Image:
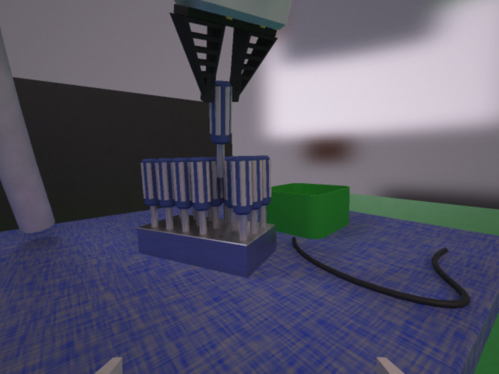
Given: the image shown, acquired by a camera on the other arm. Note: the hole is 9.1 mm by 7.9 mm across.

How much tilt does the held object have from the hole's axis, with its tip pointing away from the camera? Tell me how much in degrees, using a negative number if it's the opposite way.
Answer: 16
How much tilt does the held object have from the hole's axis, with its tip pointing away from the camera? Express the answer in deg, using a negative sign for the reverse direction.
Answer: 16
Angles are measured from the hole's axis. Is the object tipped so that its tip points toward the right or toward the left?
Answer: Its tip points toward the left.
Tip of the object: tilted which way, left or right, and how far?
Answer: 2° to the left
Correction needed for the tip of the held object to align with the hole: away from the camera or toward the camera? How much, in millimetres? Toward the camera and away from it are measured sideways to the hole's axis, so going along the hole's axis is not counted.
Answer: Unclear from this view: probably between 12.0 mm toward and 3.0 mm away. I'd look again from closer, or from another side.
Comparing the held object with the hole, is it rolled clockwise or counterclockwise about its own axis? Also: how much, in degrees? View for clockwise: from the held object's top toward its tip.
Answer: Hard to tell from this view: probably between 60° clockwise and 1° counterclockwise. A closer look or another angle would help.
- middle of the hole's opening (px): (222, 236)
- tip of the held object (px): (220, 176)
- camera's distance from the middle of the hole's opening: 27.3 cm
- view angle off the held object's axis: 69°
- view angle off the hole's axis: 72°
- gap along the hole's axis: 64.9 mm
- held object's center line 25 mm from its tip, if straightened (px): (219, 153)
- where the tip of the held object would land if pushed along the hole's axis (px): (223, 234)
